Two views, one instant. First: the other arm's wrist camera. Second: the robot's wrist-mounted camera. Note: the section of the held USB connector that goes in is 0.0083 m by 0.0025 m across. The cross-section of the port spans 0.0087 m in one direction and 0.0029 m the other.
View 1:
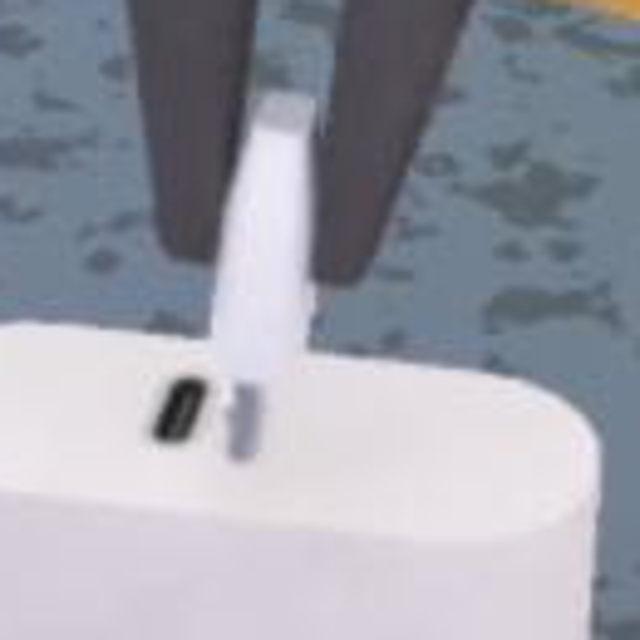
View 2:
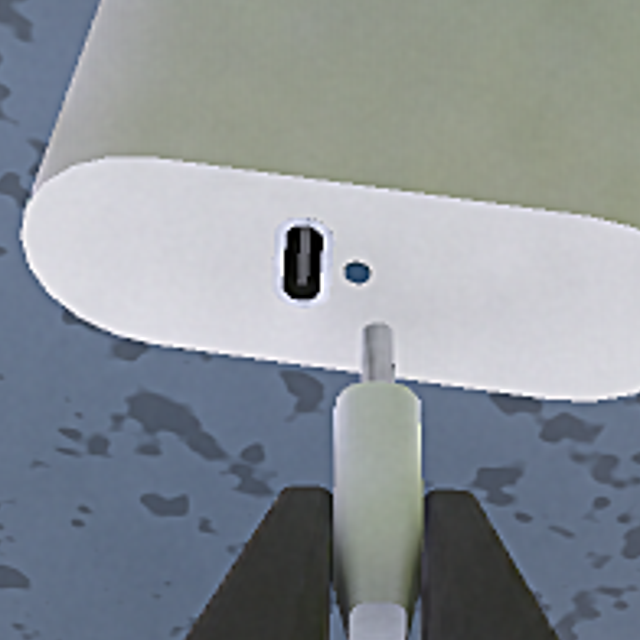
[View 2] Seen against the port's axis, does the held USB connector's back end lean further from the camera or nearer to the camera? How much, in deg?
nearer, 6 deg
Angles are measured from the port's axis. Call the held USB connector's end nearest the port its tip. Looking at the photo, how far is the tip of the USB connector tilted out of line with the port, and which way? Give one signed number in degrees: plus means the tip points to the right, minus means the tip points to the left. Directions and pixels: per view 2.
-6°
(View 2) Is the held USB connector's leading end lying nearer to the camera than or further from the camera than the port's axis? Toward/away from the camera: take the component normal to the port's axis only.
further
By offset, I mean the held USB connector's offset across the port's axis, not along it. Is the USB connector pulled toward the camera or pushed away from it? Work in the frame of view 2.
pushed
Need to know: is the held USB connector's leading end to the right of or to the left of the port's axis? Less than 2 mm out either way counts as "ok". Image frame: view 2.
right
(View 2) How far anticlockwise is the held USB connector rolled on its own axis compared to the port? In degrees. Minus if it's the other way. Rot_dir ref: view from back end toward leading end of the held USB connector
+3
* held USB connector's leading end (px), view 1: (247, 436)
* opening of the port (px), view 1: (180, 410)
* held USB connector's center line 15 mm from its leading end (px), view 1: (271, 245)
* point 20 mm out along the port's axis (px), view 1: (168, 165)
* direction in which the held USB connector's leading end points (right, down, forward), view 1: [-0.16, 0.75, 0.64]
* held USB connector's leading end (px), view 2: (376, 358)
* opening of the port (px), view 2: (302, 263)
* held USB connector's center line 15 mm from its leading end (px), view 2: (377, 516)
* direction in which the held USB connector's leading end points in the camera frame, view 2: [-0.01, -0.56, 0.83]
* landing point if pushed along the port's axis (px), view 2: (381, 329)
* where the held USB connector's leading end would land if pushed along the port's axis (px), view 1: (248, 470)
